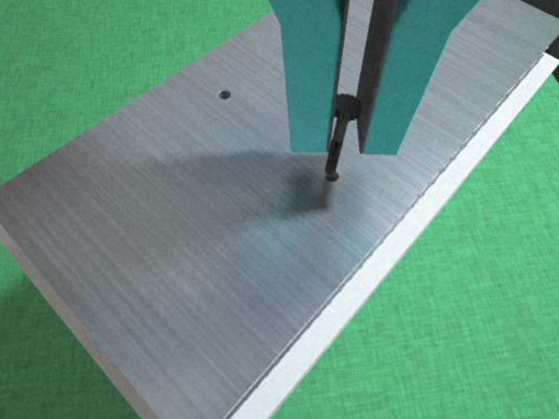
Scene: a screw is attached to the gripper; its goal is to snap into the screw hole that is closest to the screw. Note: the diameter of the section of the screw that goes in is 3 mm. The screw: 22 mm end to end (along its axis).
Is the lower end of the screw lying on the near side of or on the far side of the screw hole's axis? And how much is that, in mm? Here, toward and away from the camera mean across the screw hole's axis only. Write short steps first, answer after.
Tip at (330, 170), screw hole at (331, 175)
Gap along the axis ≈ 1.8 mm
Pushed straight in, it lands at (329, 174)
Its miss has a component of 0.6 px to the far side
Scale that way ≈ 3.08 px/mm
Offset = 0.6 / 3.08 = 0.2 mm
So: far side, 0.2 mm

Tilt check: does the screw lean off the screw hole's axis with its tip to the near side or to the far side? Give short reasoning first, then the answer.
If it were straight, the screw would be seen about 34° from end-on
It's seen about 44° from end-on
Its rear end leans 44 - 34 = 10° to the far side, so its tip points to the near side
So: near side

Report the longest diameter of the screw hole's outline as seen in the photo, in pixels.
13 px

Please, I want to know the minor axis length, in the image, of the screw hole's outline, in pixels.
11 px

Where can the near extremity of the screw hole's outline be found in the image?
(330, 181)
